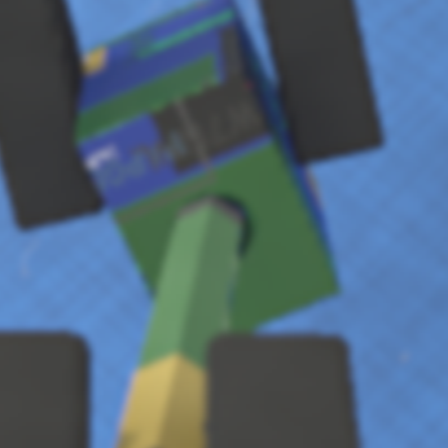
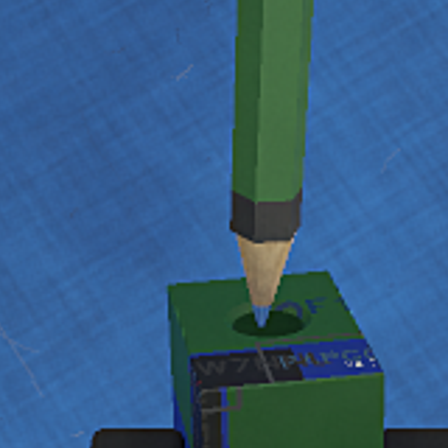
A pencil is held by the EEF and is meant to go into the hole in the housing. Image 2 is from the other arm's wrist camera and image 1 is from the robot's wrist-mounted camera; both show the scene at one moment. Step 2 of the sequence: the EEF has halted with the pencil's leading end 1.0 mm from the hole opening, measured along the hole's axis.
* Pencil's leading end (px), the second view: (260, 325)
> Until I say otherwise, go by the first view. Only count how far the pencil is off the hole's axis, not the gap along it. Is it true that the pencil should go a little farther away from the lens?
Yes
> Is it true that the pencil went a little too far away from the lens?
No
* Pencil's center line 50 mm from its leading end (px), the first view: (188, 326)
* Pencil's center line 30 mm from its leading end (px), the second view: (272, 74)
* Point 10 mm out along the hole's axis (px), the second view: (266, 239)
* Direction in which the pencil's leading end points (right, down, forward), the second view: [-0.05, 0.82, 0.58]
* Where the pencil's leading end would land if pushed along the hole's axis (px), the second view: (261, 332)
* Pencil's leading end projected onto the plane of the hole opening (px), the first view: (214, 202)
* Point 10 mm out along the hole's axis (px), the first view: (217, 262)
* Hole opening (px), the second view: (268, 318)
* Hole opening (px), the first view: (215, 235)
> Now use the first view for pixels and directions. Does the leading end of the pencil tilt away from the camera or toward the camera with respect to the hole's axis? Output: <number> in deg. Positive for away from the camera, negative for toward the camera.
3.7
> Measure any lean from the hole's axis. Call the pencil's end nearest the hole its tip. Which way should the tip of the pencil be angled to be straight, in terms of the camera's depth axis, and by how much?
Toward the camera, 3.7°
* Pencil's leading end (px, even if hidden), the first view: (214, 204)
